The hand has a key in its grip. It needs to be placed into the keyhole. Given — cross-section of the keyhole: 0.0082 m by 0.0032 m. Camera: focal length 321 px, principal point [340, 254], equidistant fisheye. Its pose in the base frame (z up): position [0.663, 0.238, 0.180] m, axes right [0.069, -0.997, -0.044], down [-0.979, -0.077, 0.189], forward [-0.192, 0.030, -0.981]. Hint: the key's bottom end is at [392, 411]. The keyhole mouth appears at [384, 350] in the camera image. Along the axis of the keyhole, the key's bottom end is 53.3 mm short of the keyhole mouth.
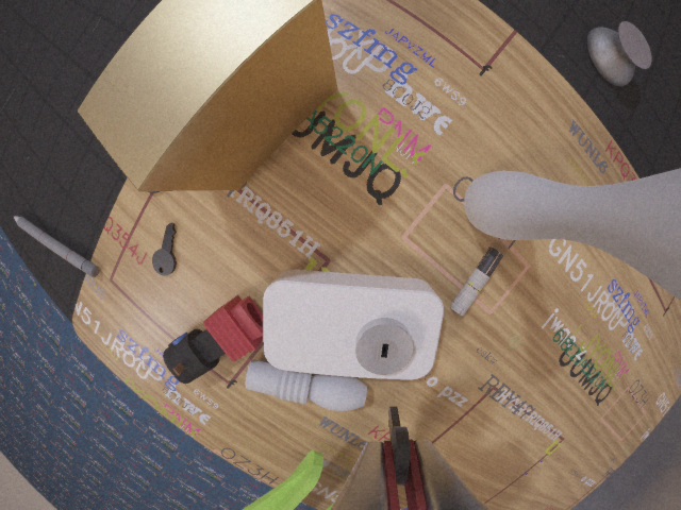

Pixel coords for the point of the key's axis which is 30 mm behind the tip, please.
[399, 461]
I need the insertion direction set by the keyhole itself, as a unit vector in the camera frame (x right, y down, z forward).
[0.04, -0.19, 0.98]
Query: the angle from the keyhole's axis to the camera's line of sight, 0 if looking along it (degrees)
29 deg
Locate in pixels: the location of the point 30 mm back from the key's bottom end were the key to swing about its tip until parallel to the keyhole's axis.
[400, 471]
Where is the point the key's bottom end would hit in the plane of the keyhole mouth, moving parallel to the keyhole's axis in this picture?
[381, 346]
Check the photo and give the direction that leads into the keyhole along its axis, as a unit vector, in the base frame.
[0.00, 0.00, -1.00]
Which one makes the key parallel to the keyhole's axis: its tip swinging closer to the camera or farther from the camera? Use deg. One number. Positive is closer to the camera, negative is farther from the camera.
+8
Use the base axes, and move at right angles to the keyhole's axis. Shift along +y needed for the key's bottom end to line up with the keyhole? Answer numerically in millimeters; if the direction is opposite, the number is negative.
-1.9
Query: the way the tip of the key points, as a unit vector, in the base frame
[-0.14, -0.04, -0.99]
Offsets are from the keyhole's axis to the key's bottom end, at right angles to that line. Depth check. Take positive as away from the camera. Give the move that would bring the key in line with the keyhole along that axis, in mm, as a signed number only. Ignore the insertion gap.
+3.0
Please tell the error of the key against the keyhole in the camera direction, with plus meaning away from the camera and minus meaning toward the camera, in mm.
-3.0 mm
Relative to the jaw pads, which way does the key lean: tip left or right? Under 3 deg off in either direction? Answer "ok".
Right
